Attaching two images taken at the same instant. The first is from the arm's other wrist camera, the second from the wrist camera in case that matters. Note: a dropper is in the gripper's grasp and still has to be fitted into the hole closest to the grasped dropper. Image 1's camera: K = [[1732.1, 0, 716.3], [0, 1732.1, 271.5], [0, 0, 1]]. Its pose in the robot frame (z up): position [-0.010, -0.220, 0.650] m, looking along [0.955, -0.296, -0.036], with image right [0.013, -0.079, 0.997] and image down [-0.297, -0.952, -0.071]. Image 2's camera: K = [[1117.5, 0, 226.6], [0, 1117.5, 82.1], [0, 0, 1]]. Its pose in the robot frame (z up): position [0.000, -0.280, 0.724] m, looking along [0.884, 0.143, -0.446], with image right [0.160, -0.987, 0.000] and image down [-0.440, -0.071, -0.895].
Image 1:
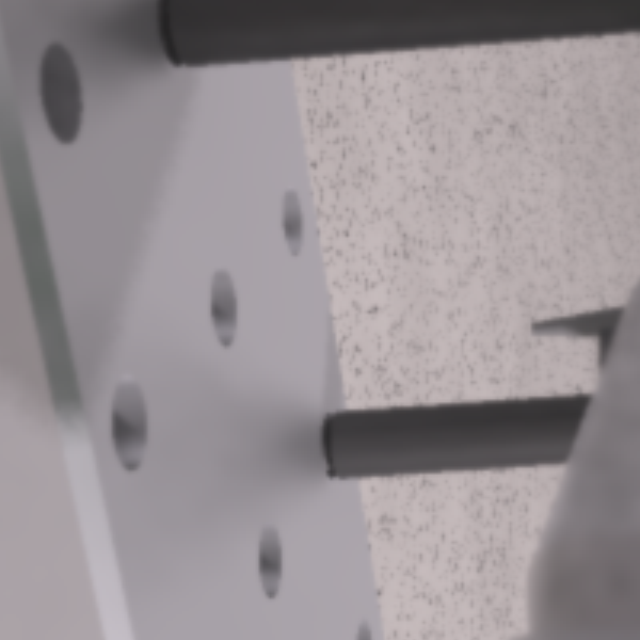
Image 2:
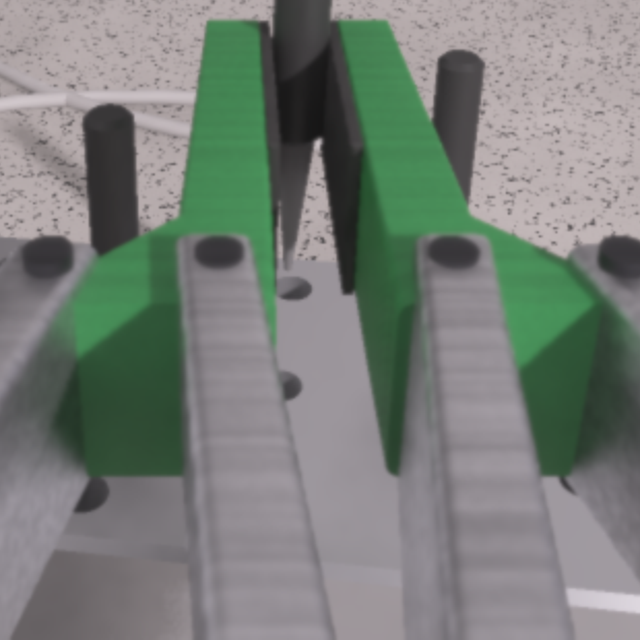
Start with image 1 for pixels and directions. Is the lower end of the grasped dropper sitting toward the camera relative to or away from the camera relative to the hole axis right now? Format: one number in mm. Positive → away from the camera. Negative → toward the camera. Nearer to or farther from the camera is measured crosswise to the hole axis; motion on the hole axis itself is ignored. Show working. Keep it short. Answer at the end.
Image 1: tip at [531, 329], hole at [224, 306]
Image 2: tip at [287, 268], hole at [279, 385]
Let g be the gap along the axis, d the offset away from image 1's camera, and s the offset downward in image 1
s ≈ 4.0 mm
In image 1 it looks 25.4 mm out along the axis: 0.95 g + 0.31 d = 25.4
In image 2 it looks 0.7 mm across the axis (right is positive): 0.4 d + 0.92 s = 0.7
Solving: g = 29.2 mm, d = -7.5 mm
Answer: -7.5
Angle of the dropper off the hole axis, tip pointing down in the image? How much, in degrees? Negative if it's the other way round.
0
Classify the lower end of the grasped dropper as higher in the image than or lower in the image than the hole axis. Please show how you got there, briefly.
Tip at [531, 329], hole at [224, 306]
Gap along the axis ≈ 29.1 mm
Pushed straight in, it lands at [200, 352]
Its miss has a component of 44.3 px down in the image
Scale that way ≈ 11.17 px/mm
Offset = 44.3 / 11.17 = 4.0 mm
Answer: Lower
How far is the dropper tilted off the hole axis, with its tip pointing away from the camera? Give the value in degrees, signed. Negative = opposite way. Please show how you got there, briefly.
If it were straight, the dropper would be seen about 82° from end-on
It's seen about 86° from end-on
Its tail end leans 86 - 82 = 4° away from the camera, so its tip points toward the camera
Answer: -4
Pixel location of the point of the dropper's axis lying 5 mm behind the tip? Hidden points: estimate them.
[588, 324]
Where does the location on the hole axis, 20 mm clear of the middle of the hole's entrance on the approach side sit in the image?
[440, 291]
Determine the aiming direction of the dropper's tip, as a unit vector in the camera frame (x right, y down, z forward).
[-1.00, 0.08, -0.04]
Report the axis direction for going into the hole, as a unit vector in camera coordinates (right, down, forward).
[-1.00, 0.07, 0.04]
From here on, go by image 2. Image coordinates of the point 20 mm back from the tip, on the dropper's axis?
[294, 143]
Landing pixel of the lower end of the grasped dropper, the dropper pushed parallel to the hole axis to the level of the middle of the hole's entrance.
[283, 422]
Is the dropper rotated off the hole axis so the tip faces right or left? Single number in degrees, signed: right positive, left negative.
-1
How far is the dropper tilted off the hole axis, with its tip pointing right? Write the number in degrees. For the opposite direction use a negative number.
-1
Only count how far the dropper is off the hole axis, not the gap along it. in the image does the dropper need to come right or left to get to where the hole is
left
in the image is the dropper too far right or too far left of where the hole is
too far right
